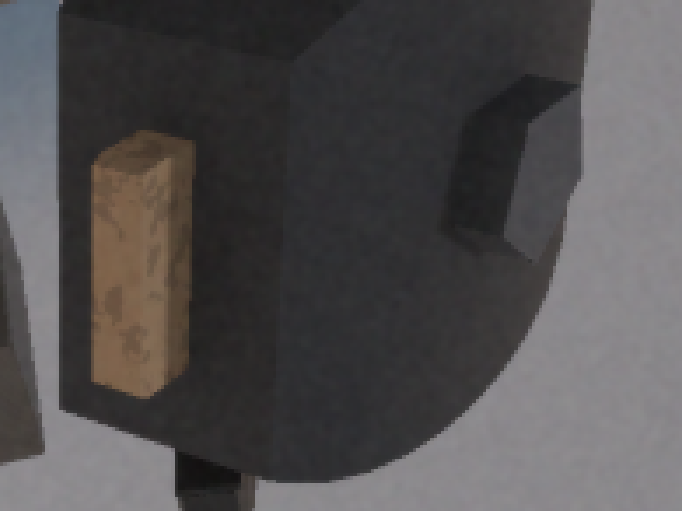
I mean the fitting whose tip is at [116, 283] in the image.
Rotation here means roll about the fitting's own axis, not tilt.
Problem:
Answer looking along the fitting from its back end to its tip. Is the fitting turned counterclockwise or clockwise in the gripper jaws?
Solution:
Counterclockwise

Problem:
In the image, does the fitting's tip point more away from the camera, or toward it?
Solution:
Toward
